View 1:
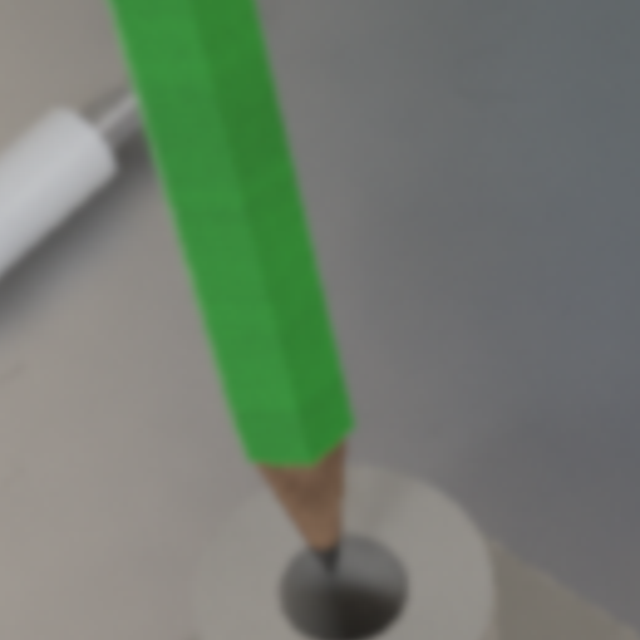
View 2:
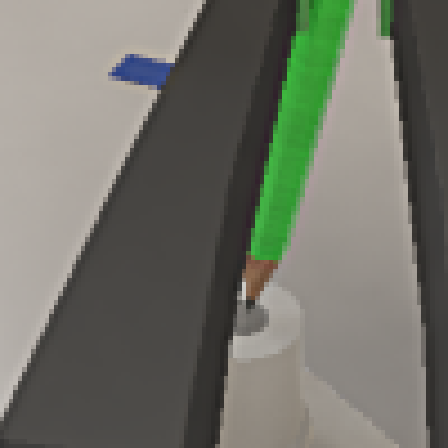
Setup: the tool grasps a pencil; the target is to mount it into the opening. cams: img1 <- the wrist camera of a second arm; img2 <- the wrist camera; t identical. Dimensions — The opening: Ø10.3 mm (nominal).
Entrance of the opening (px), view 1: (344, 589)
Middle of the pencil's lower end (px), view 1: (331, 569)
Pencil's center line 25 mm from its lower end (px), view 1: (269, 334)
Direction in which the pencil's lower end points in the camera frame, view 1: [0.05, 0.67, 0.74]
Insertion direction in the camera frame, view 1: [-0.05, 0.52, 0.85]
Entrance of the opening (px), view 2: (243, 317)
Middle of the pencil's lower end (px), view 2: (248, 309)
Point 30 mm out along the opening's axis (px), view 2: (241, 198)
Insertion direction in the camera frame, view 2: [-0.04, 0.90, 0.43]
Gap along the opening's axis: 2 mm
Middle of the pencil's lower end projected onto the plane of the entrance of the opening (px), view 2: (248, 315)
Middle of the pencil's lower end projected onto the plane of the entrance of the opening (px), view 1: (333, 580)
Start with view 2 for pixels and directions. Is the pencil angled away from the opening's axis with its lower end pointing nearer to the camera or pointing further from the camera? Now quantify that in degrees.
2.2 degrees nearer
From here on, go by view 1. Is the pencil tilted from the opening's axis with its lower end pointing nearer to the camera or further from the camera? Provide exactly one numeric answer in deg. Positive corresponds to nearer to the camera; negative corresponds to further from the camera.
11.5
